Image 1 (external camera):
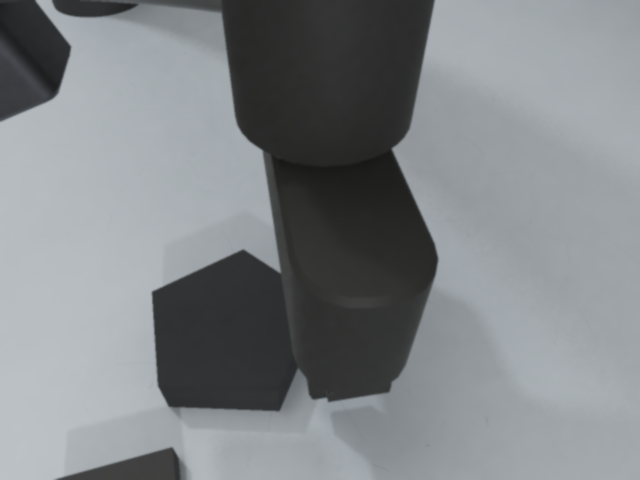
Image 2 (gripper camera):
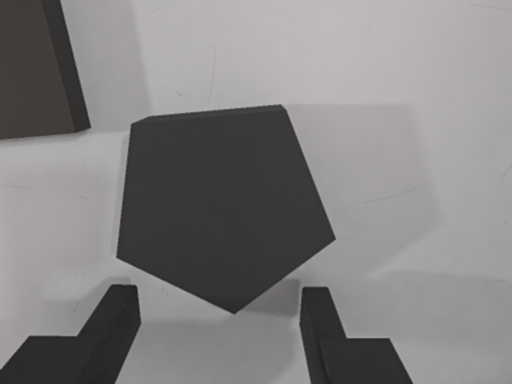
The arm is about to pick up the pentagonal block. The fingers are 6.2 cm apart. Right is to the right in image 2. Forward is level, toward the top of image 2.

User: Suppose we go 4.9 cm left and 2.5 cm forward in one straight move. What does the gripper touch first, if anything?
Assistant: The pentagonal block
